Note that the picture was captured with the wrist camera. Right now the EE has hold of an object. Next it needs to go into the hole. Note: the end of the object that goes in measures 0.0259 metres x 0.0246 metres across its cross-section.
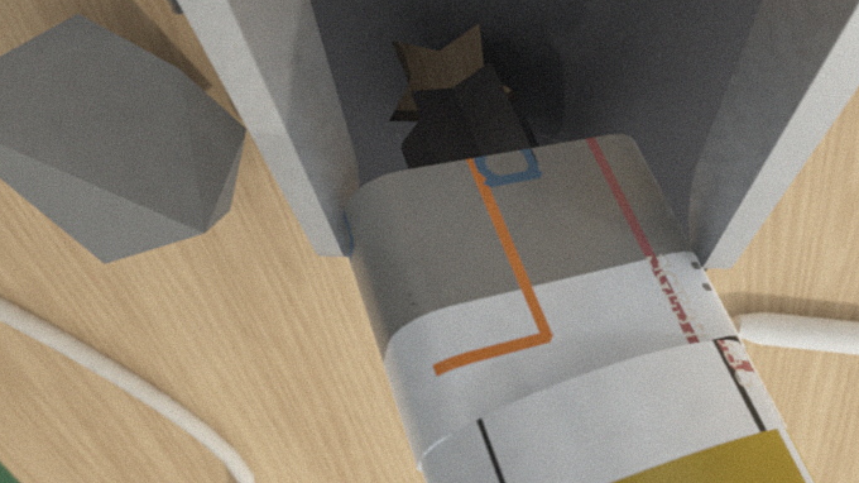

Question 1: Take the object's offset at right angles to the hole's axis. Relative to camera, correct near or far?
Near

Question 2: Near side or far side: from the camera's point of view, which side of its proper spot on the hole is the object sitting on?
Far side

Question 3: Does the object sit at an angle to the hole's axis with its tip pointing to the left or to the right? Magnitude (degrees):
26 degrees left

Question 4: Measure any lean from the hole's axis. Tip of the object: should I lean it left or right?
Right.

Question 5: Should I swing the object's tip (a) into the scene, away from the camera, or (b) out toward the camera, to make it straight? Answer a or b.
a

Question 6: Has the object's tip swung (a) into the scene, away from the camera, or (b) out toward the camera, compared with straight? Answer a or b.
b

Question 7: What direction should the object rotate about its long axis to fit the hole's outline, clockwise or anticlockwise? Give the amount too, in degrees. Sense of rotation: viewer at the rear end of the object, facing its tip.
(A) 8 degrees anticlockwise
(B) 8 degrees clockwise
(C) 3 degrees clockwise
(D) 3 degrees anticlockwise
D

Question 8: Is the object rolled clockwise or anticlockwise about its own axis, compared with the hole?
Clockwise

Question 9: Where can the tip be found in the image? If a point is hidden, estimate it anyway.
x=456, y=110

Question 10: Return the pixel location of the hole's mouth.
x=449, y=89

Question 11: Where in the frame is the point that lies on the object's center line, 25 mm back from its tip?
x=500, y=213

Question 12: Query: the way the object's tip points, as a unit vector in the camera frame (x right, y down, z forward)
[-0.33, -0.86, 0.38]

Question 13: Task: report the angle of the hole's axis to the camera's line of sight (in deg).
27

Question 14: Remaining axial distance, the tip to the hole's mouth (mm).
6.7 mm

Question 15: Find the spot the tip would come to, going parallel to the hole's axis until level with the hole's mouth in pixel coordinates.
x=458, y=94

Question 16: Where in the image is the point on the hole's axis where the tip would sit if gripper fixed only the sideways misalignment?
x=446, y=105

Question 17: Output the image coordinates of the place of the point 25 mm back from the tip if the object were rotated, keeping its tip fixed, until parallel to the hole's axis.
x=447, y=179
